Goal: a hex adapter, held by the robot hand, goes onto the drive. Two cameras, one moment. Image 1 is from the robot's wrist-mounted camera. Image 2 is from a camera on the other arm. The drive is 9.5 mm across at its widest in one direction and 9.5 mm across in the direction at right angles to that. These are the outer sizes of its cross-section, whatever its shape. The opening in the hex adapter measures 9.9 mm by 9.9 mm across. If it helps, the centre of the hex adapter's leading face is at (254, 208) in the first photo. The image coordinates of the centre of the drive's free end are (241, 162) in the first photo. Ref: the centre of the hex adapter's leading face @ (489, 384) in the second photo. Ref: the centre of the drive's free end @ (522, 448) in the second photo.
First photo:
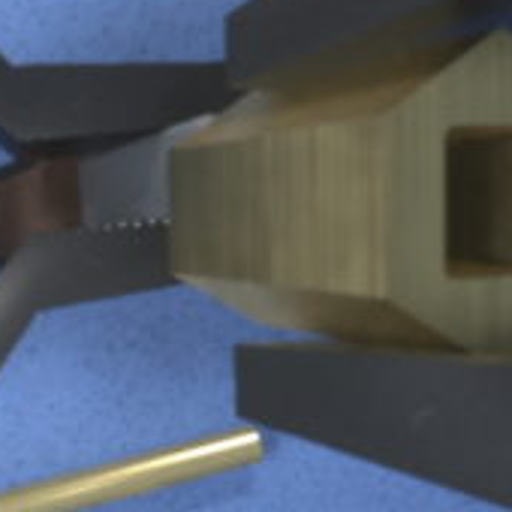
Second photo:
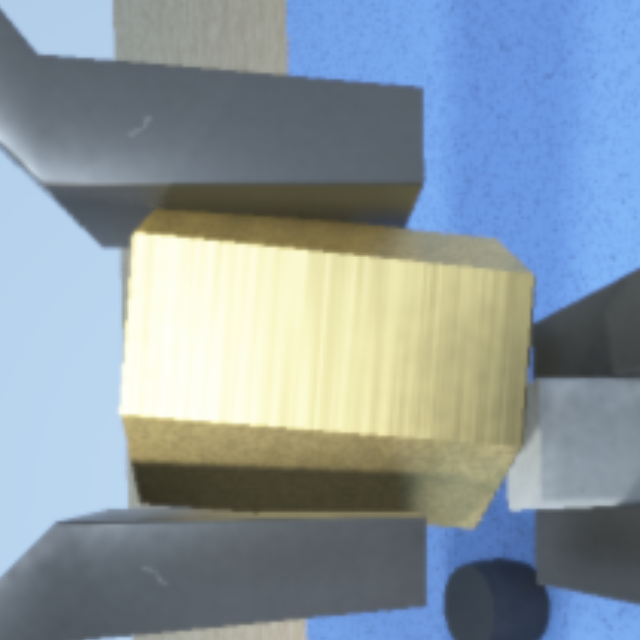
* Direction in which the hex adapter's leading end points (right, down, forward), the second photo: [0.99, 0.07, 0.09]
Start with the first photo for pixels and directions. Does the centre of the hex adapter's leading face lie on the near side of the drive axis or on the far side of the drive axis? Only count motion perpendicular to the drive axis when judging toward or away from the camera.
Near side
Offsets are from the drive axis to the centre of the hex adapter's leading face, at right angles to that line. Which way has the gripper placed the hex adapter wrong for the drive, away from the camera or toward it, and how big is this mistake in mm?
Toward the camera, 1.9 mm.
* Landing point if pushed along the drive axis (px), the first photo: (235, 211)
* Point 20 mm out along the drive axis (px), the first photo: (408, 120)
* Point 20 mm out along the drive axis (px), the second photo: (269, 451)
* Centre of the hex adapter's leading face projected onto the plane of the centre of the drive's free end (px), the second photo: (525, 383)
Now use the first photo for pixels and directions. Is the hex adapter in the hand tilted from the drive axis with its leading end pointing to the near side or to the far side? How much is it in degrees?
4° to the far side
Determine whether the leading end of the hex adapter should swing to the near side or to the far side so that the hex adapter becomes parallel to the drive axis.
Near side
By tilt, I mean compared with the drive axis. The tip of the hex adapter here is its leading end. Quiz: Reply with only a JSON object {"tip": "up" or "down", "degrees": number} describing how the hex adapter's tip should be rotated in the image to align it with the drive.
{"tip": "down", "degrees": 5}
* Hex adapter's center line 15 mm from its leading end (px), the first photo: (373, 205)
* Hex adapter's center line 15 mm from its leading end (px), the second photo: (296, 366)
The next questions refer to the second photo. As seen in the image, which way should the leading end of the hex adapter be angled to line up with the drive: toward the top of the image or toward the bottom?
top
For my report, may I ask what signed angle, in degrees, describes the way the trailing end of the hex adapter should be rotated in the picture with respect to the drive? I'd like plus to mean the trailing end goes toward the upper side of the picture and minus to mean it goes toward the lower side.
-5°
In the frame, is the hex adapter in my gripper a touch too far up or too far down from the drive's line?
up
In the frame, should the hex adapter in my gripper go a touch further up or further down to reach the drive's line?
down
